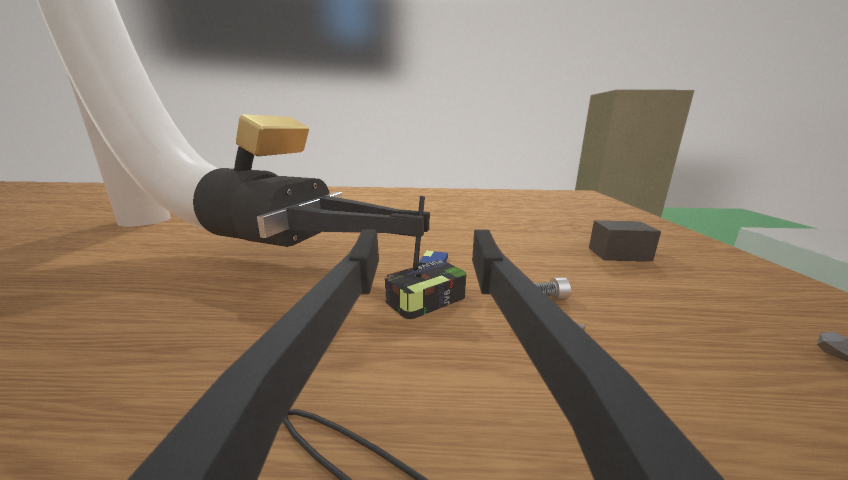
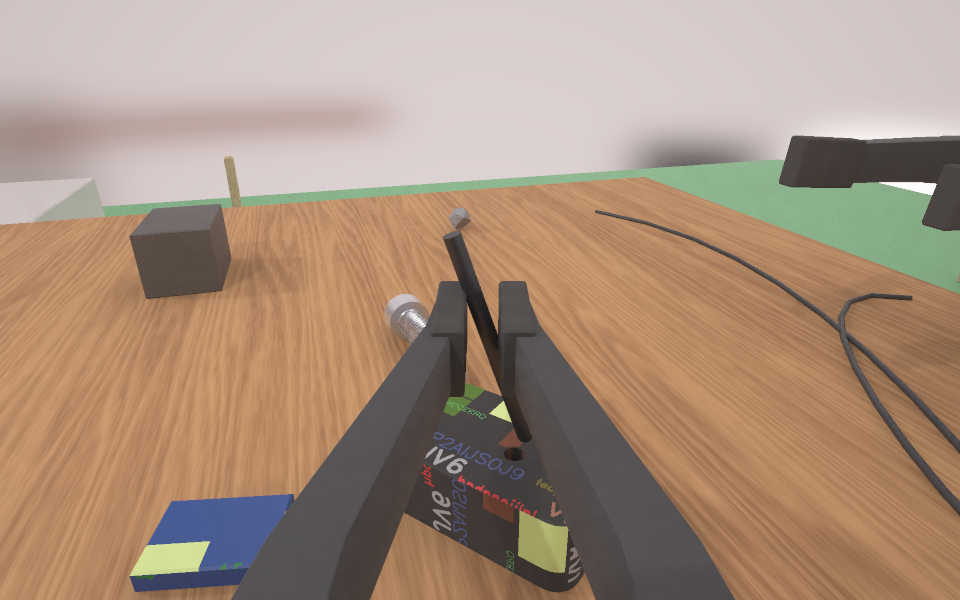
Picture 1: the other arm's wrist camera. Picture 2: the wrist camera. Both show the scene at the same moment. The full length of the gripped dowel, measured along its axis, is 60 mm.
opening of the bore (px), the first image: (418, 275)
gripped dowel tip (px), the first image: (415, 270)
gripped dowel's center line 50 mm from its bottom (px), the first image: (421, 208)
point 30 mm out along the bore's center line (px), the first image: (418, 240)
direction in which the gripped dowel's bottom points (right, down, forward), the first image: [-0.10, 0.99, 0.03]
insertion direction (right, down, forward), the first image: [-0.01, 0.94, 0.33]
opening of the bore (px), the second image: (514, 453)
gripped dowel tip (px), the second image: (527, 440)
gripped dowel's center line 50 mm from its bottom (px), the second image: (465, 273)
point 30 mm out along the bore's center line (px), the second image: (517, 356)
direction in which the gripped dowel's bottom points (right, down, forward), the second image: [0.31, 0.86, 0.40]
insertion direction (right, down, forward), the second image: [0.00, 0.91, 0.41]
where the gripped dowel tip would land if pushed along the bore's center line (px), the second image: (526, 457)
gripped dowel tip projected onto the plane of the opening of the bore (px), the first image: (415, 276)
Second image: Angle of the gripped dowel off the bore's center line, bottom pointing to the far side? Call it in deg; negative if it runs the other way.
3
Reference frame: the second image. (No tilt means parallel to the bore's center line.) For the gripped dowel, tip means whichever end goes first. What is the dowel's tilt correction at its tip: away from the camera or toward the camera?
The tip needs 3° toward the camera.
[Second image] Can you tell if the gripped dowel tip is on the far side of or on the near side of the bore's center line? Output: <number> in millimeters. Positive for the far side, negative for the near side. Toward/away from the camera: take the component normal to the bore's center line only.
-1.3
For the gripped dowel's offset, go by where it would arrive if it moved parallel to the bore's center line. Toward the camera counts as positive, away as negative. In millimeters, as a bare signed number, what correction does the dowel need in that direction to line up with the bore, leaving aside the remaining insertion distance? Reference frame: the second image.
-1.3
